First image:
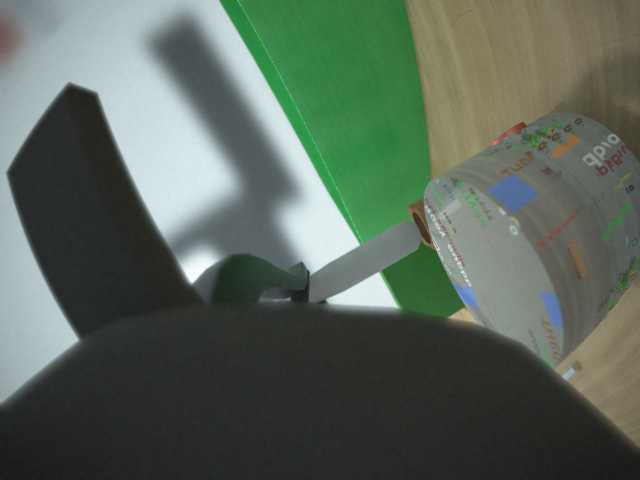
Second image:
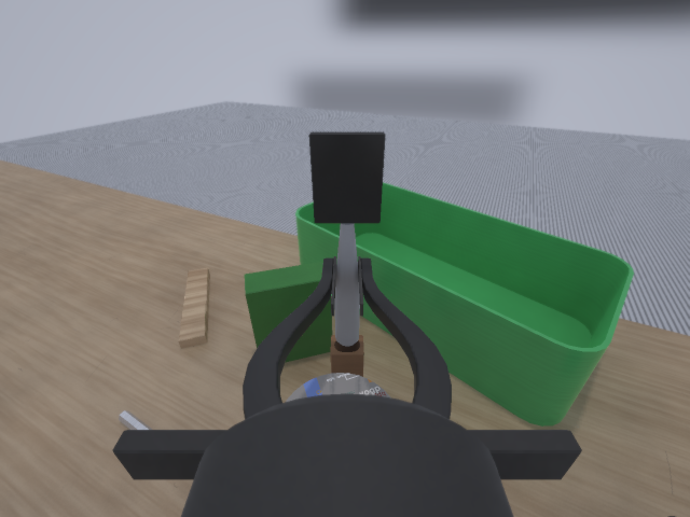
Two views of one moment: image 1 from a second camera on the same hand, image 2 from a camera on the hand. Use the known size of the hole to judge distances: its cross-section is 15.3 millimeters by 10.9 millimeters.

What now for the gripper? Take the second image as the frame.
It's lined up and straight, so push it straight in.
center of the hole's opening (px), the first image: [421, 228]
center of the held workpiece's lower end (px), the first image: [417, 230]
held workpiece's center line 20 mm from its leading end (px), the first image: [377, 254]
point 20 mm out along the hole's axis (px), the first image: [381, 251]
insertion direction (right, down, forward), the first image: [0.87, -0.49, -0.07]
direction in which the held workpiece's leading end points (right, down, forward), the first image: [0.87, -0.49, -0.07]
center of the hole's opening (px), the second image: [347, 344]
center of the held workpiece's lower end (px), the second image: [347, 342]
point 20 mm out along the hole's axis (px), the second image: [347, 320]
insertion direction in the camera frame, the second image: [0.00, 0.85, 0.53]
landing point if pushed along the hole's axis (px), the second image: [347, 344]
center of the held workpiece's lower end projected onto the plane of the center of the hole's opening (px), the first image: [421, 228]
